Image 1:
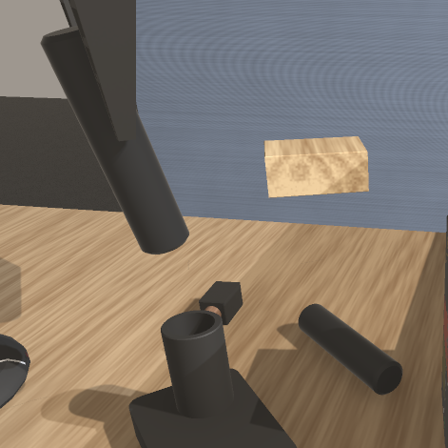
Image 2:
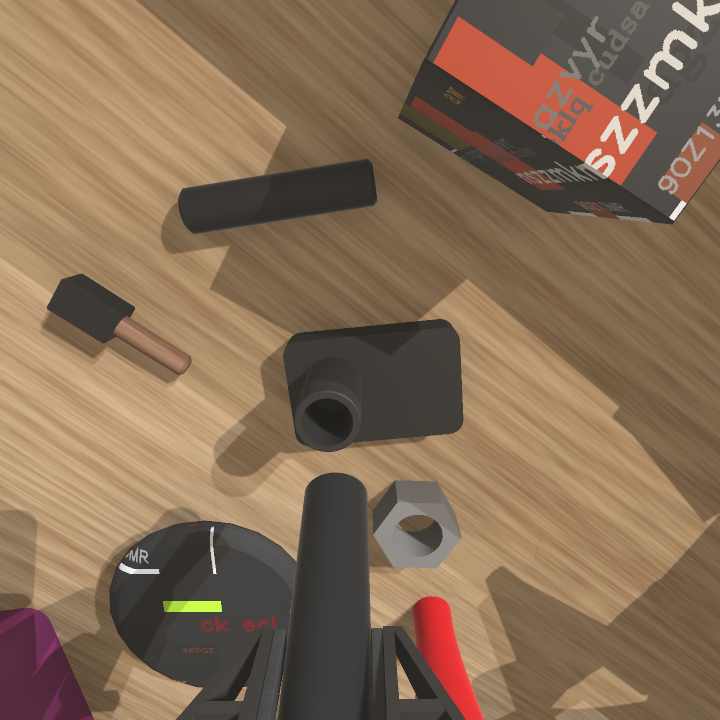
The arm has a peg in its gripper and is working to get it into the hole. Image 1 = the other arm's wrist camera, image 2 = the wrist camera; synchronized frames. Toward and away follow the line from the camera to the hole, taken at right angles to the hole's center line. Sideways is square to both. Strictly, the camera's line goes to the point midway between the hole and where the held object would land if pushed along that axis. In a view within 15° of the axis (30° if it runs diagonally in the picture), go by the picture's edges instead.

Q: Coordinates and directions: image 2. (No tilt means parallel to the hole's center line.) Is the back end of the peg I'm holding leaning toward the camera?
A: No.

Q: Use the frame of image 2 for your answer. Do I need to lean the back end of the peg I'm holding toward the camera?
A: Yes.

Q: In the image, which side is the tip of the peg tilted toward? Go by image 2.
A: Left

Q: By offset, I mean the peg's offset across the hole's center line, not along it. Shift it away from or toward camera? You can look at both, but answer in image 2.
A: Toward

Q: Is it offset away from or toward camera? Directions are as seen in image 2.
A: Away

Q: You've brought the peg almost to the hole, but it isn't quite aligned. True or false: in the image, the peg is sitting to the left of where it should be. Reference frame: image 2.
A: False

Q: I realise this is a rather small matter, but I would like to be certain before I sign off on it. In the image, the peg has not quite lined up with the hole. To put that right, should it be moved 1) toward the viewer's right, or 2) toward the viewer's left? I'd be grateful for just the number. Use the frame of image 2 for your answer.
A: 2

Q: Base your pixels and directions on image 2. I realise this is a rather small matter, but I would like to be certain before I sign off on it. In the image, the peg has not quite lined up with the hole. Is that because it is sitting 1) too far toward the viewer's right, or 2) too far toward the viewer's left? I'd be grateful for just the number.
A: 1
